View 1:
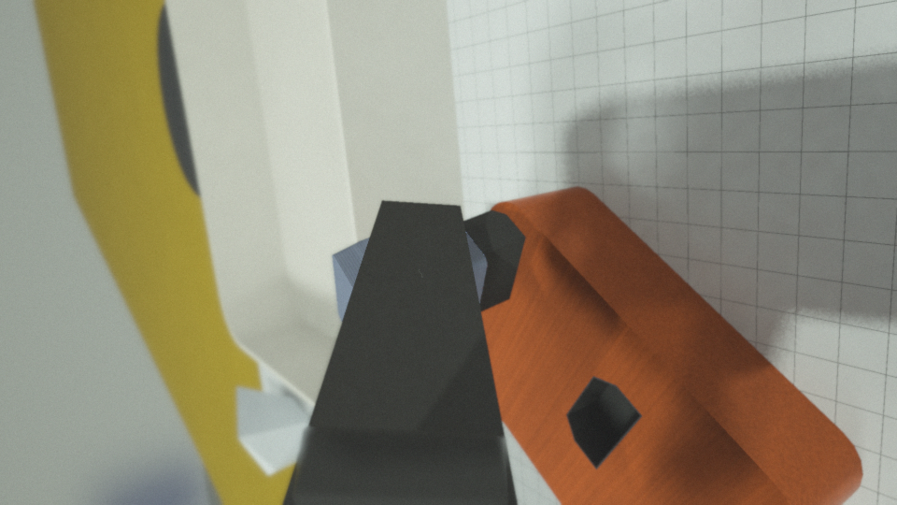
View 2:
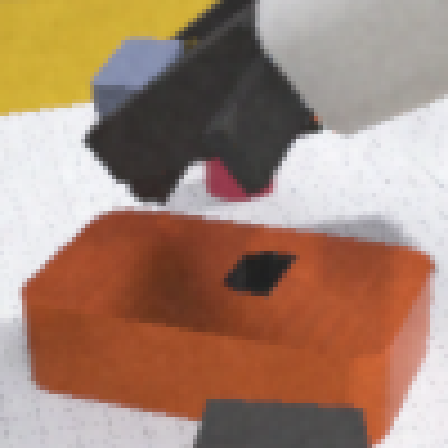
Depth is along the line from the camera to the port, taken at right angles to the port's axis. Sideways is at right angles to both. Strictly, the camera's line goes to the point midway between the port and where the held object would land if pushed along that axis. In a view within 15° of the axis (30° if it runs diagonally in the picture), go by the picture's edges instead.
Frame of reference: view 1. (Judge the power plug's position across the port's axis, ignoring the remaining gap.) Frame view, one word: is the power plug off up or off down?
up
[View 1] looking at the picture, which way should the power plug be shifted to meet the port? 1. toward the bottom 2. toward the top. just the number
1
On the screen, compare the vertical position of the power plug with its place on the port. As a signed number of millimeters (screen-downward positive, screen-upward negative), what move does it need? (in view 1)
+43.0 mm
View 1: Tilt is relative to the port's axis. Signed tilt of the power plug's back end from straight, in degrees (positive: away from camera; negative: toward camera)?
+12.6°
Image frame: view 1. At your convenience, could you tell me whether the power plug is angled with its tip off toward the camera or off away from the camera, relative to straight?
Toward
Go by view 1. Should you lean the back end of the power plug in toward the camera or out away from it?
toward
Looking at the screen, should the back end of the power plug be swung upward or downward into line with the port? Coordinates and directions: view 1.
upward
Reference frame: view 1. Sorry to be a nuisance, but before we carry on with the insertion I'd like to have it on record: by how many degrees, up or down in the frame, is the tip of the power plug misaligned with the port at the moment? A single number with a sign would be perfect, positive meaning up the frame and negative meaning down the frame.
+4.7°
